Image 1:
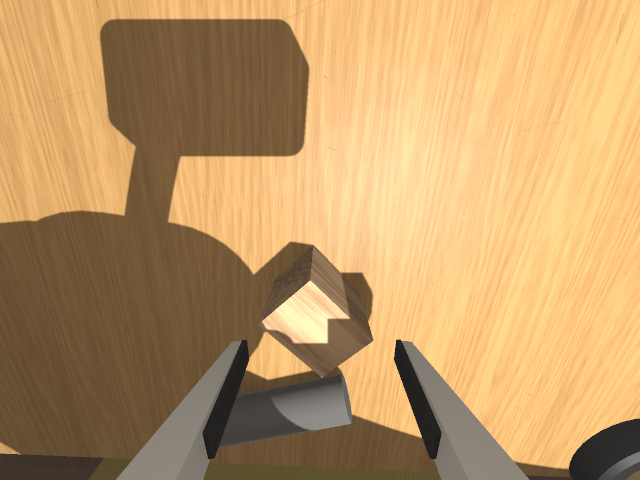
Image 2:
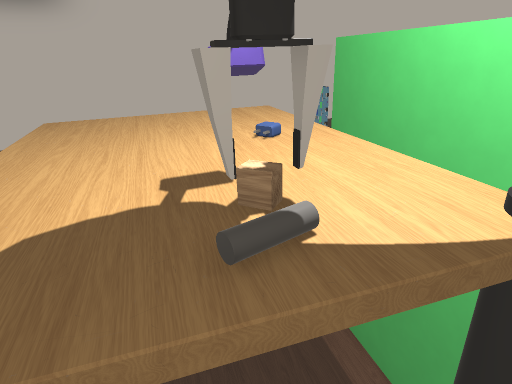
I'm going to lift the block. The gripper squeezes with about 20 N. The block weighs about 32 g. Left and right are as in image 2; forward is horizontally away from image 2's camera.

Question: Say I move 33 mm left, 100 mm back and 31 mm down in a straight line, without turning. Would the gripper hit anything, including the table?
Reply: Yes
